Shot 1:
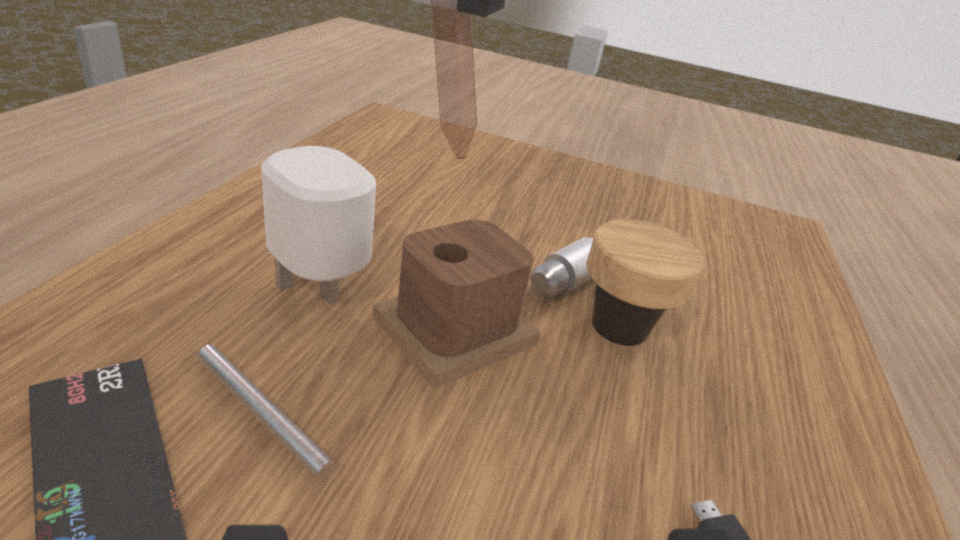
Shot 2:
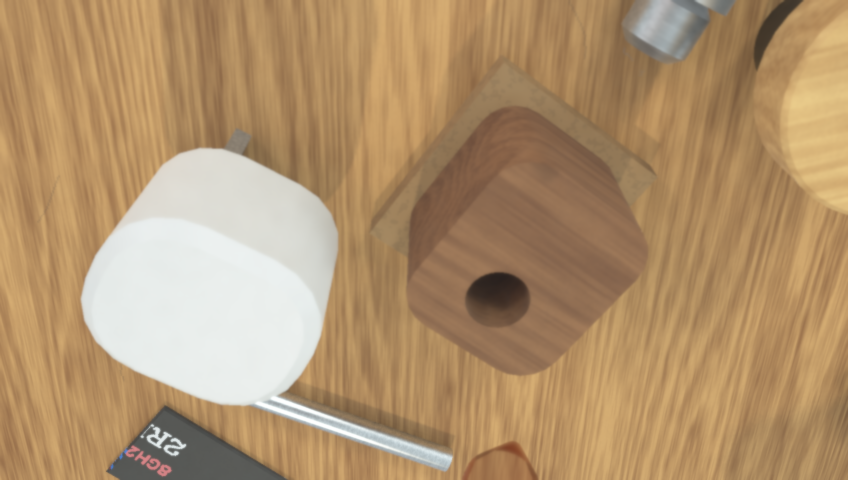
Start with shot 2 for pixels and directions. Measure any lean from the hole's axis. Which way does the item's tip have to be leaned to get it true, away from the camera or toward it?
Toward
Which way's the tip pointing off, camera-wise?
Away from the camera.
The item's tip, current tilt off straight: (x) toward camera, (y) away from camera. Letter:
y
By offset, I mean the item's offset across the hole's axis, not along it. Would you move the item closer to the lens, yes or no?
Yes
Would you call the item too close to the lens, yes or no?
No
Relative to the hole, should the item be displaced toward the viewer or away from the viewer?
Toward the viewer
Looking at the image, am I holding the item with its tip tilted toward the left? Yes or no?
No
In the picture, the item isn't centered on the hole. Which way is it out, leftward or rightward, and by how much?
Leftward, 0.9 mm
